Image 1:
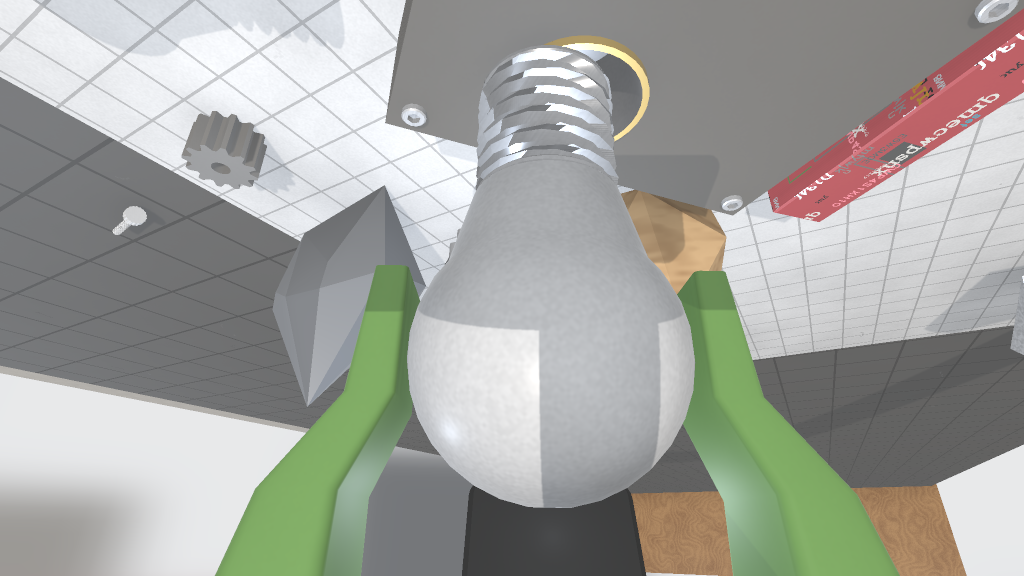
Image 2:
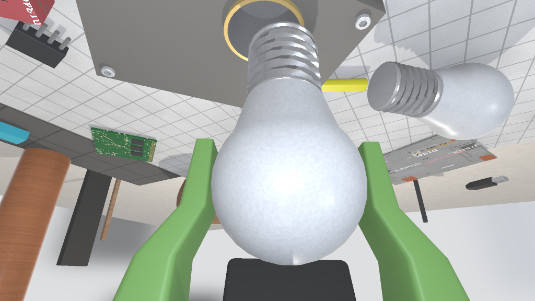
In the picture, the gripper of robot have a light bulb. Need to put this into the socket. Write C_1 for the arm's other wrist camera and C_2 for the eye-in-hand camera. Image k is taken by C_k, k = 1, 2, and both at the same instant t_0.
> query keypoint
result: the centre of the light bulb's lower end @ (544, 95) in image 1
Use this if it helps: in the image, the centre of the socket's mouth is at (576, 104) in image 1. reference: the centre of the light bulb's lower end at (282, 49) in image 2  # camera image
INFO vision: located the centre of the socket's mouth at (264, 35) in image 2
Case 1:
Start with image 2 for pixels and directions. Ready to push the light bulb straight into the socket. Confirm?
No. Shift the light bulb 6.8 mm left and 4.7 mm to the near side. Then slide it straight in.
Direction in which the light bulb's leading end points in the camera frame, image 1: [0.02, -0.91, 0.41]
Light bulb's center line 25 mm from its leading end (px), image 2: (284, 102)
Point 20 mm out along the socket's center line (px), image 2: (263, 77)
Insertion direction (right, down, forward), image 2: [0.01, -0.90, 0.43]
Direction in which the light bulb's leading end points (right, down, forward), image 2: [0.00, -0.89, 0.46]
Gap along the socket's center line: 2.3 mm
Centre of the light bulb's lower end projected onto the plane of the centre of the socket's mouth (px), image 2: (282, 45)
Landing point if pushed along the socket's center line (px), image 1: (544, 87)
